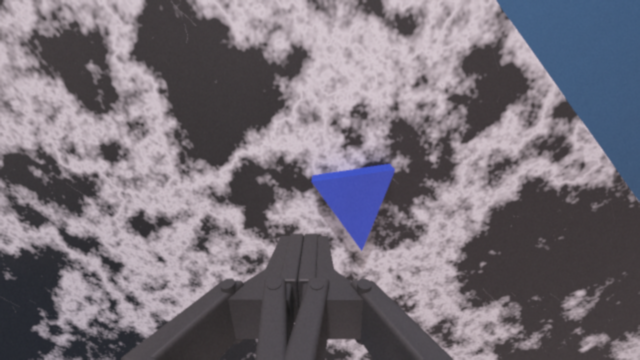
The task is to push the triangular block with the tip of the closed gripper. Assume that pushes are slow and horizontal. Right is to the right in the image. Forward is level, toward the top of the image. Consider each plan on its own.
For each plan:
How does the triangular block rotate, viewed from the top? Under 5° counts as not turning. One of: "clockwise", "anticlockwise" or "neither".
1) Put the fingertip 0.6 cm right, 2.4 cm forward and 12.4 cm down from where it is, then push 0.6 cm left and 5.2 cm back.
anticlockwise
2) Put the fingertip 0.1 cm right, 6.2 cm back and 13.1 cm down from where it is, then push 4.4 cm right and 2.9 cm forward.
anticlockwise
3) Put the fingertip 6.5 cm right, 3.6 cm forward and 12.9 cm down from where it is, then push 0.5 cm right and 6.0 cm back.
clockwise
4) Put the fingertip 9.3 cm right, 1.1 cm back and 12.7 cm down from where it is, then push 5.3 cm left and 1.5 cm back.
anticlockwise
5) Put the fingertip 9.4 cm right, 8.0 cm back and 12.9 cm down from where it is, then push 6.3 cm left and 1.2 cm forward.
clockwise
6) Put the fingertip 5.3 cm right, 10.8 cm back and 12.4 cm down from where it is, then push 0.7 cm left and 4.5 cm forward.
neither
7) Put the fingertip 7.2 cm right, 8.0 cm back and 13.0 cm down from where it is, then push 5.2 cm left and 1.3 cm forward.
clockwise
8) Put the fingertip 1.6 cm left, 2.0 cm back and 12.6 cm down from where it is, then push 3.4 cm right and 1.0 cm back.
clockwise
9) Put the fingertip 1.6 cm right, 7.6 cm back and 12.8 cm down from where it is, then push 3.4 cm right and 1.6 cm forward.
anticlockwise
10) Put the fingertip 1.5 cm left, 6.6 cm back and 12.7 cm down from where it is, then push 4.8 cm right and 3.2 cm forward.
neither
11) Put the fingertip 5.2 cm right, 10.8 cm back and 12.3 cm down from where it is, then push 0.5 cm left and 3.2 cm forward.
neither
